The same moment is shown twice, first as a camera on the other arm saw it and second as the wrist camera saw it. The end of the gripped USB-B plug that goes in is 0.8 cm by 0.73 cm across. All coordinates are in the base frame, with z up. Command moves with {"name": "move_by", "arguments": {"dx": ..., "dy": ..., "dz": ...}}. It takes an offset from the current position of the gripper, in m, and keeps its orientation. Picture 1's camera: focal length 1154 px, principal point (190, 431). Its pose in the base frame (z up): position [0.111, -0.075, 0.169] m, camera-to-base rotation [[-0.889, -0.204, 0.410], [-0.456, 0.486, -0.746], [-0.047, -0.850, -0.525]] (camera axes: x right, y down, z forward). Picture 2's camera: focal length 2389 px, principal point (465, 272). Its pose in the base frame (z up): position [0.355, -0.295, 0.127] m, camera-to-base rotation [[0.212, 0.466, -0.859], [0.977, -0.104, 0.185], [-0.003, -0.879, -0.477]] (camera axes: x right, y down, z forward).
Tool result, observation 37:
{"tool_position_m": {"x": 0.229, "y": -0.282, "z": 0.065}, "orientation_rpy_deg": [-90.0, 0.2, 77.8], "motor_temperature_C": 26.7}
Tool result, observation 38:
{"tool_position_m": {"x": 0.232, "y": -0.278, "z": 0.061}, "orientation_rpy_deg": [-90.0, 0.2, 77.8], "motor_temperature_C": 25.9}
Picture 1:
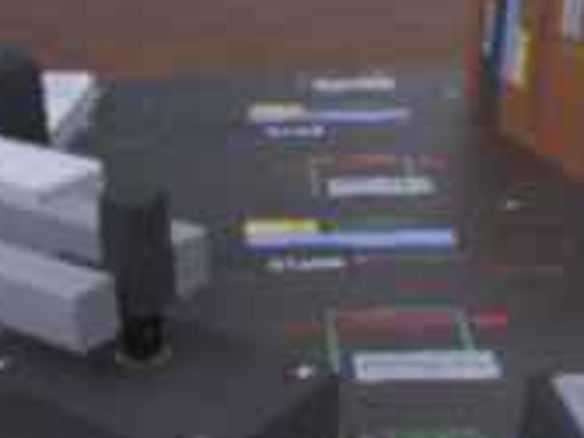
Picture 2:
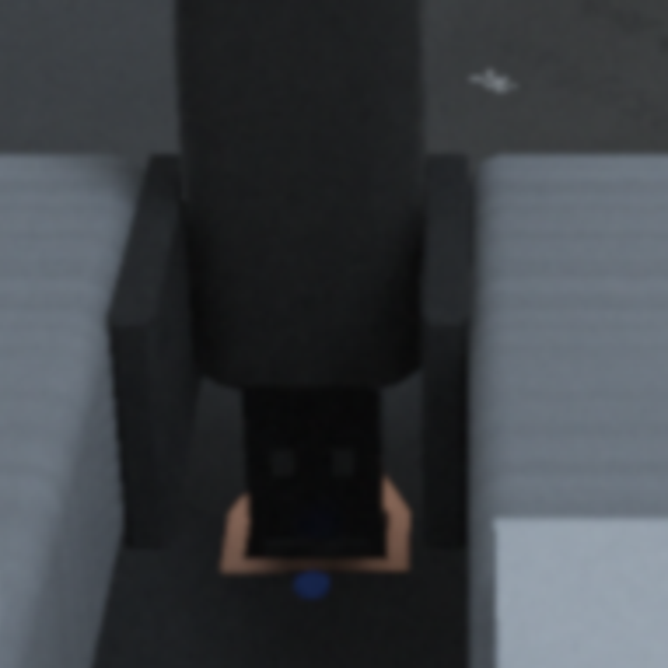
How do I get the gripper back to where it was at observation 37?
{"name": "move_by", "arguments": {"dx": -0.003, "dy": -0.004, "dz": 0.004}}
